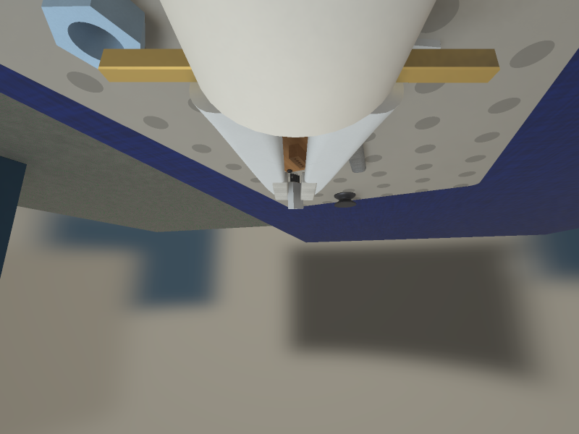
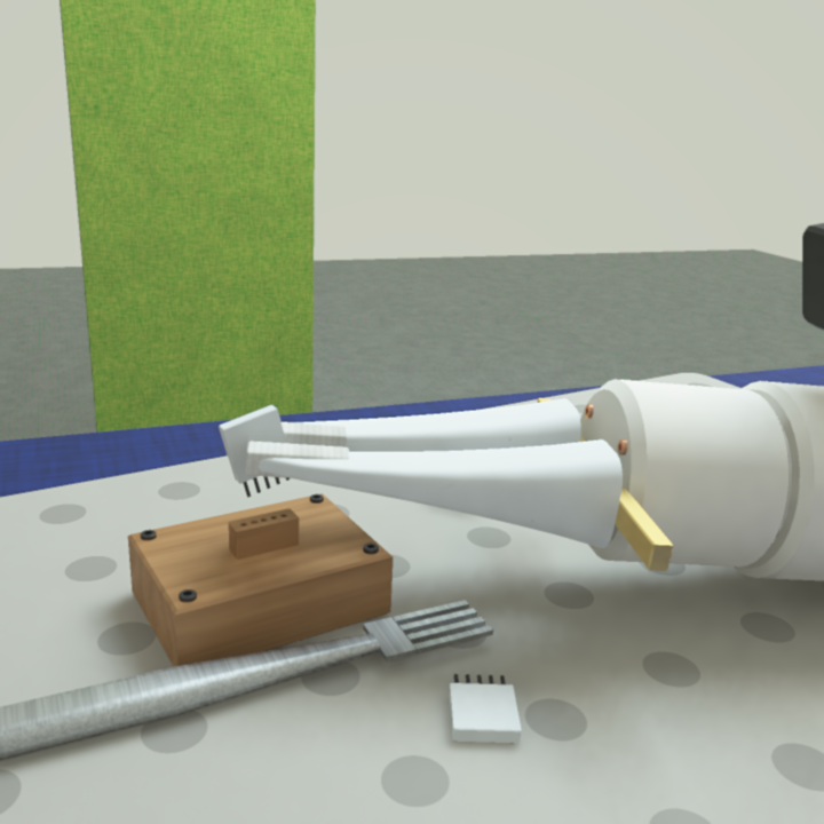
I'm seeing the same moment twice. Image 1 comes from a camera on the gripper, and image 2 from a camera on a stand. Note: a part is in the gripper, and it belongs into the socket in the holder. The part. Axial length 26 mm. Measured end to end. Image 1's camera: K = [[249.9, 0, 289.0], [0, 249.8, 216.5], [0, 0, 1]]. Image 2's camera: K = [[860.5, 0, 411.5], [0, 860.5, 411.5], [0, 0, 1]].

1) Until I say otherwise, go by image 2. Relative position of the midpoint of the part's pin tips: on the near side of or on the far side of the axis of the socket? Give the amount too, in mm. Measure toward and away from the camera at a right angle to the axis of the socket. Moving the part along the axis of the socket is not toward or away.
far side, 3.3 mm
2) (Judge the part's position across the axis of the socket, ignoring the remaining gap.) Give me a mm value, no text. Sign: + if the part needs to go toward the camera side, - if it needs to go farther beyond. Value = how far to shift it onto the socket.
3.3
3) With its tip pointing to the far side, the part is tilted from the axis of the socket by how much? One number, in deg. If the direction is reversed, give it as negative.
1
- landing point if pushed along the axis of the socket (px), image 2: [269, 514]
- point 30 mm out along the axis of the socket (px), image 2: [262, 434]
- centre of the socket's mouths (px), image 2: [264, 519]
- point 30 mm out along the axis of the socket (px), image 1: [299, 200]
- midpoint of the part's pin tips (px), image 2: [268, 487]
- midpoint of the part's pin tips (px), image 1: [294, 174]
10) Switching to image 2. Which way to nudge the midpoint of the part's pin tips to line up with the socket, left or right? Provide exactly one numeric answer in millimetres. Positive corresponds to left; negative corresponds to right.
1.7
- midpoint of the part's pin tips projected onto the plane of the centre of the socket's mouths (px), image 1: [294, 162]
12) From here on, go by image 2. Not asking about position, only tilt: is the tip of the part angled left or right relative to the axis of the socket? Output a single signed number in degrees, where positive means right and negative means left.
14
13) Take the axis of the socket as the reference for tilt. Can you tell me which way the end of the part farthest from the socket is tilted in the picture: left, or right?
Left
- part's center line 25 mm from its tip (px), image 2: [248, 419]
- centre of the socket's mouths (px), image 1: [299, 162]
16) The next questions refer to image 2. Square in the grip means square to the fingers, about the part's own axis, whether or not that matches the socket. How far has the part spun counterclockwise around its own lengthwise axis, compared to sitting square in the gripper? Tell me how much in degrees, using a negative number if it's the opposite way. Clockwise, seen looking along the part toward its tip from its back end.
24
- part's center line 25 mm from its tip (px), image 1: [296, 207]
